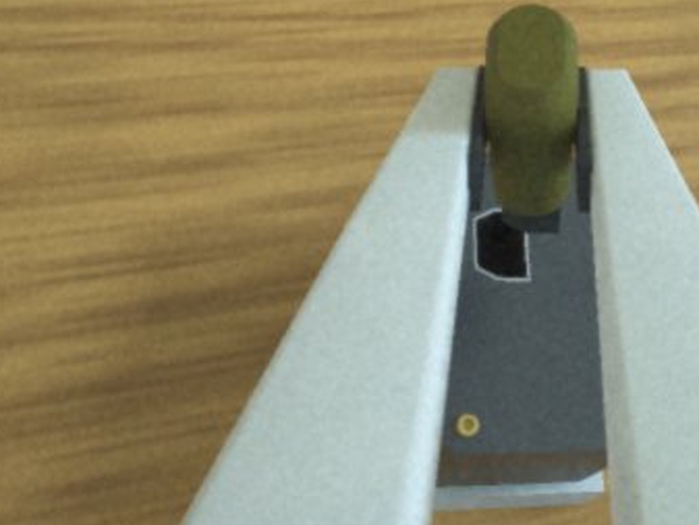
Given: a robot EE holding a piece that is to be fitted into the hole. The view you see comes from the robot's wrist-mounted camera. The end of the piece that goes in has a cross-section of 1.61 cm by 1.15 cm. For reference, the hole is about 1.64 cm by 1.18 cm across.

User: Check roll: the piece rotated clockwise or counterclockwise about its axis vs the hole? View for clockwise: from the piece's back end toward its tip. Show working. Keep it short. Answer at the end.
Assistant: Across its tip, its midline runs from [503, 196] to [558, 197]
Matched to the hole, that would run from [503, 199] to [558, 195]
So it's rolled about 5° clockwise
So: clockwise
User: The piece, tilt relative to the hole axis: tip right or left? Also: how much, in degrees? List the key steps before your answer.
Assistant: Tip at [531, 197]
50 mm back along its center line: [531, 72]
If it were straight, that would be at [610, 76]
The difference has a component of 76.1 px left
At about 5.82 px/mm, that's 76.1 / 5.82 = 13.1 mm
Its back end leans asin(13.1 / 50) = 15° that way, so its tip points right
So: right, 15 degrees
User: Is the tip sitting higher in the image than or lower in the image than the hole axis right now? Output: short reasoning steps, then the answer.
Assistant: Tip at [531, 197], hole at [501, 243]
Gap along the axis ≈ 31.4 mm
Pushed straight in, it lands at [496, 250]
Its miss has a component of 7.3 px down in the image
Scale that way ≈ 4.03 px/mm
Offset = 7.3 / 4.03 = 1.8 mm
So: lower
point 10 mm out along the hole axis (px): [511, 228]
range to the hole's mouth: 23.0 cm
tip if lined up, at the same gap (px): [536, 189]
